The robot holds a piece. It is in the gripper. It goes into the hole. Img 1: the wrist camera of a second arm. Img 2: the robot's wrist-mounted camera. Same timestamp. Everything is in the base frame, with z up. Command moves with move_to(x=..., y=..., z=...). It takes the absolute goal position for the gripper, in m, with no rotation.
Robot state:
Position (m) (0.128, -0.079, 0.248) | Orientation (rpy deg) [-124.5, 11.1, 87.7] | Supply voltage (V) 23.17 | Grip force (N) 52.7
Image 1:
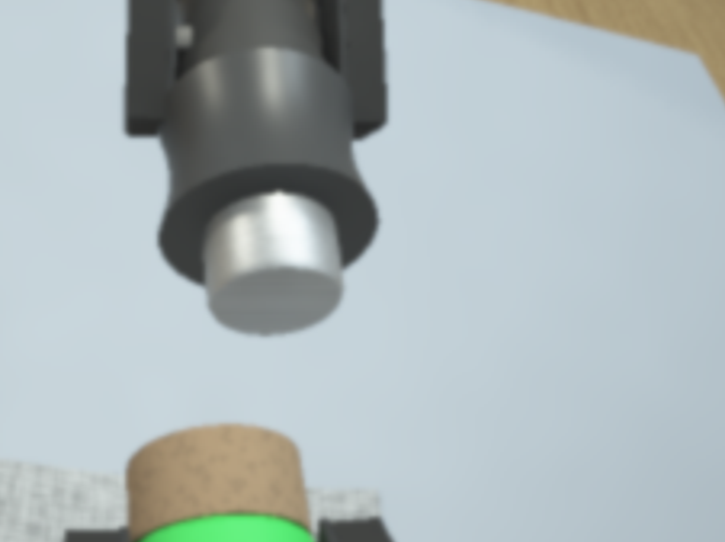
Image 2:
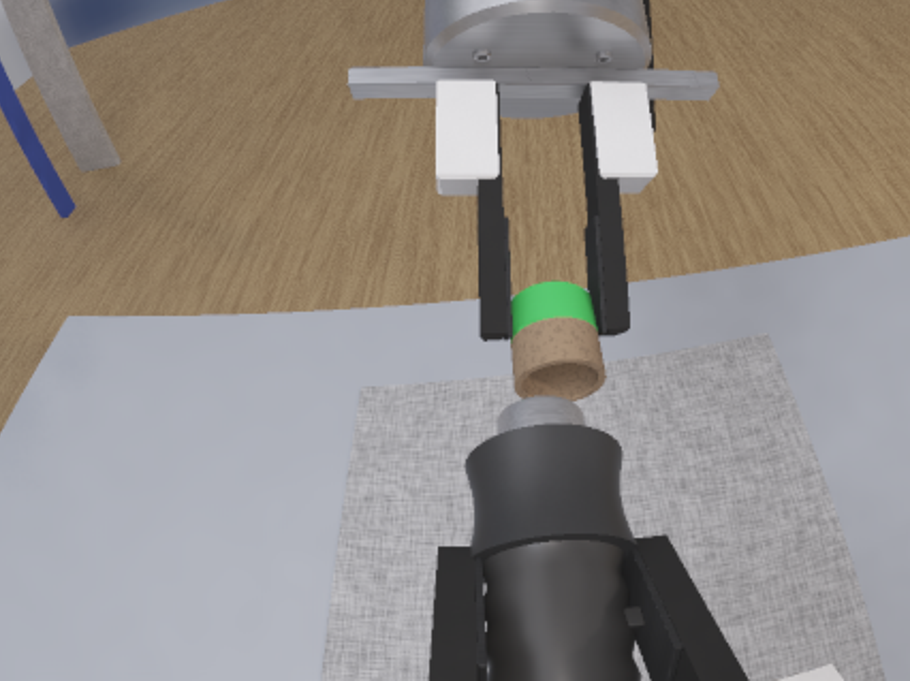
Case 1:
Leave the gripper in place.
move_to(x=0.128, y=-0.079, z=0.248)
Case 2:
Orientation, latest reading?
[-124.5, 11.1, 87.7]
